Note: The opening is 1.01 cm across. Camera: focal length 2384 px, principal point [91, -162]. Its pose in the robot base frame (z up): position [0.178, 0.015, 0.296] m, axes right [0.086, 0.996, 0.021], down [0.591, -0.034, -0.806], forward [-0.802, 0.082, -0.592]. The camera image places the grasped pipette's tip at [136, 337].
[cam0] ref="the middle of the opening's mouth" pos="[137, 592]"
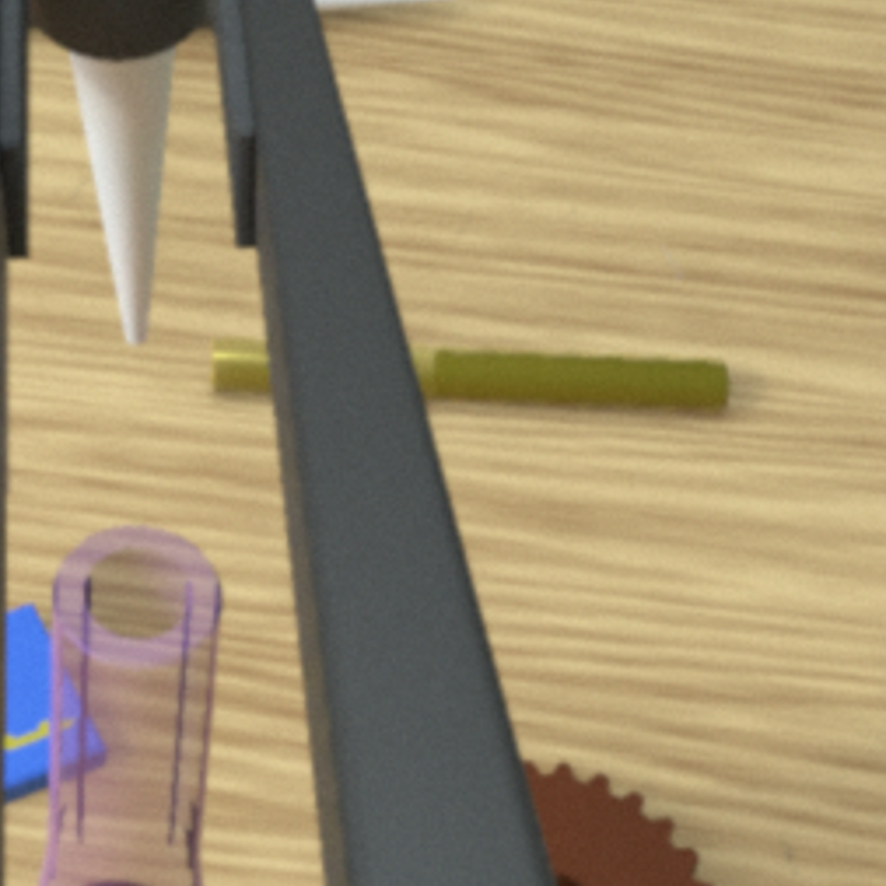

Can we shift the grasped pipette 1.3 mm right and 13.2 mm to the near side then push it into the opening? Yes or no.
No. Swing the grasped pipette's top 4° right, pivoting on its leading end. Then make that move, and guide it straight in.
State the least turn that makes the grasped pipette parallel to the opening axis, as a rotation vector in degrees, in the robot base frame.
[-4, 2, 0]
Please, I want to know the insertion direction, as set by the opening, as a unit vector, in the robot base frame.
[0.00, 0.00, -1.00]
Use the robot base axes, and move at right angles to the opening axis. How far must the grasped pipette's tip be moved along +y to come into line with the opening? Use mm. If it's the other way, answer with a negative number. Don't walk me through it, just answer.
-0.6
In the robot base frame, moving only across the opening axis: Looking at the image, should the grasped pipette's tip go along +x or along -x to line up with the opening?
+x
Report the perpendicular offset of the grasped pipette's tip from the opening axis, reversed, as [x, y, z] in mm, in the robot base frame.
[13.3, -0.6, 0.0]
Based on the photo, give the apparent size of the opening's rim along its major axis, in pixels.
108
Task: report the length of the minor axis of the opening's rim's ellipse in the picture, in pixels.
91
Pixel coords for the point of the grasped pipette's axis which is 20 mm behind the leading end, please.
[128, 177]
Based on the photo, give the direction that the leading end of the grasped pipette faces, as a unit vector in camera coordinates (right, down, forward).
[0.05, 0.82, 0.57]
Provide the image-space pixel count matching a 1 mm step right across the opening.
10.8
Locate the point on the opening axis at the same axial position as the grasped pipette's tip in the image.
[145, 452]
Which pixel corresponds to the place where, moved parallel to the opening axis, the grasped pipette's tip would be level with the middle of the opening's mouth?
[130, 477]
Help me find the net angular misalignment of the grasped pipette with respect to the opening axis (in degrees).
4
